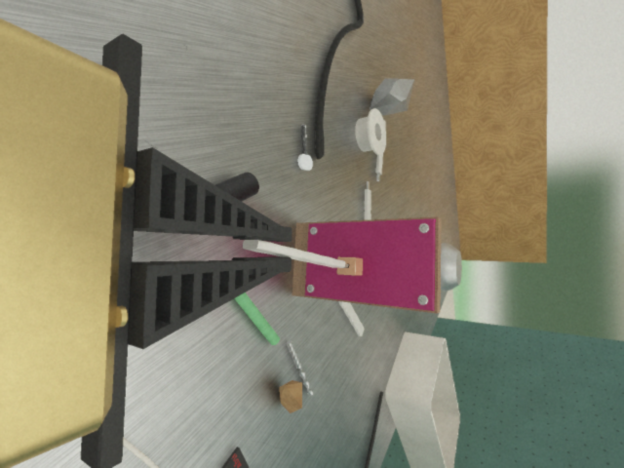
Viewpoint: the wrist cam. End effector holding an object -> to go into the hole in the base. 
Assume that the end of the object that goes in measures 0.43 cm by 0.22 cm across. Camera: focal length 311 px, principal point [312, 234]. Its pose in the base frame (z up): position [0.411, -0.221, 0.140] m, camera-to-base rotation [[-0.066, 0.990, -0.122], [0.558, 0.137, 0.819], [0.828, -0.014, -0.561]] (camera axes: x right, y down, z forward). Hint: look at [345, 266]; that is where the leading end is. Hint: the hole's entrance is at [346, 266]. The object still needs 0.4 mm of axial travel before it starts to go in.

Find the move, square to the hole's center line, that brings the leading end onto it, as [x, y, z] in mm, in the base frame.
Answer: [0.0, 0.0, 0.1]
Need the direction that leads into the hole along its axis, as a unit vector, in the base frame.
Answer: [-0.02, 1.00, 0.00]
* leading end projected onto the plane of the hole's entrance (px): [345, 266]
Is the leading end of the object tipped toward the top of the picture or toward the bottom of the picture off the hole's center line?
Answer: down
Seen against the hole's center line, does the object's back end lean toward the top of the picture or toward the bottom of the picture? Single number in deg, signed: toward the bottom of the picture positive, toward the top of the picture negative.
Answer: -5
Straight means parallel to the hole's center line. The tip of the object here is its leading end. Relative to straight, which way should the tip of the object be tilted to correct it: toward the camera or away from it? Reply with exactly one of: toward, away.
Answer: away
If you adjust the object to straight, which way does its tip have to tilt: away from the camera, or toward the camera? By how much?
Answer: Away from the camera, 4 degrees
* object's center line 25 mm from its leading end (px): [322, 260]
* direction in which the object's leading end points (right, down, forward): [0.60, 0.20, 0.77]
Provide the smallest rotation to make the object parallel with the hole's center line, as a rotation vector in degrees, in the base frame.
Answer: [-4, 0, 5]
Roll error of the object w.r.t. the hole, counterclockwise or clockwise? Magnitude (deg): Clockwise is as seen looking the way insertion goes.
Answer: Hard to tell from this view: somewhere between 32 degrees clockwise and 6 degrees counterclockwise. I'd look again from closer, or from another side.
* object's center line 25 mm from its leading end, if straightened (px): [324, 264]
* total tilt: 6 degrees
